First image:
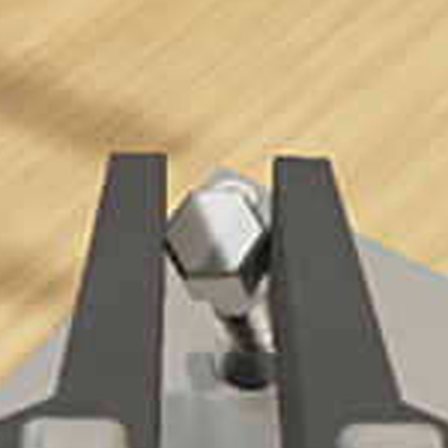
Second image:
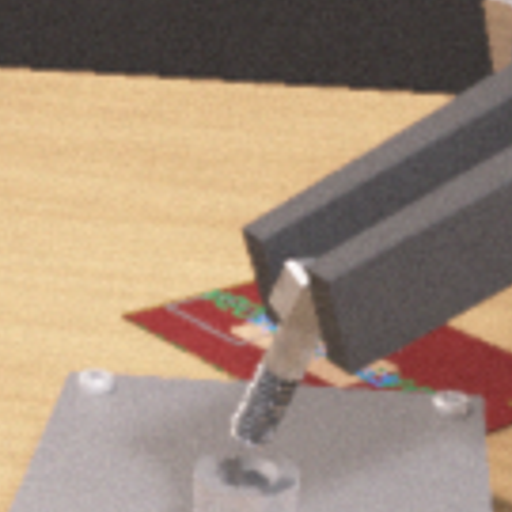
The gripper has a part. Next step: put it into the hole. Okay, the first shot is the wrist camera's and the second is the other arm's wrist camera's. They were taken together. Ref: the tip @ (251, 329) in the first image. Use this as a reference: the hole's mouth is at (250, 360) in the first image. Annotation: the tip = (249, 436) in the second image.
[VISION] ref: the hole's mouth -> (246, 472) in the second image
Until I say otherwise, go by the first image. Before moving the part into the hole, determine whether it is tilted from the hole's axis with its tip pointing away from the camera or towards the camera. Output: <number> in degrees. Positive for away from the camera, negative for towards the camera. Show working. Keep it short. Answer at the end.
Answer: Tip at (251, 329)
20 mm back along its center line: (220, 250)
If it were straight, that would be at (261, 199)
The difference has a component of 44.9 px towards the camera
At about 7.34 px/mm, that's 44.9 / 7.34 = 6.1 mm
Its tail end leans asin(6.1 / 20) = 18° that way, so its tip points away from the camera
So: 18
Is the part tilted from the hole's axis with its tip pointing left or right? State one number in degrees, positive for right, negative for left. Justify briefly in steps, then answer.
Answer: Tip at (251, 329)
20 mm back along its center line: (220, 250)
If it were straight, that would be at (261, 199)
The difference has a component of 36.8 px left
At about 10.2 px/mm, that's 36.8 / 10.2 = 3.6 mm
Its tail end leans asin(3.6 / 20) = 10° that way, so its tip points right
So: 10
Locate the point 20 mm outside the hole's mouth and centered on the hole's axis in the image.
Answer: (259, 236)
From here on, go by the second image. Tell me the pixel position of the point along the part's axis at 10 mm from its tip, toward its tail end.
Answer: (280, 373)
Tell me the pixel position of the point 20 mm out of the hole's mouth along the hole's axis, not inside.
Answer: (254, 332)
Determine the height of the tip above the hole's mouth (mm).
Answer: 5.4
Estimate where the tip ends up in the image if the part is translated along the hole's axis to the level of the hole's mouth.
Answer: (247, 472)
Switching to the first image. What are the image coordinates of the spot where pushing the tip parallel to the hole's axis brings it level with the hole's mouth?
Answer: (249, 360)
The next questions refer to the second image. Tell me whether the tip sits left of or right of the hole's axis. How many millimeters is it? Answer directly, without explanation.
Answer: 0.1 mm right
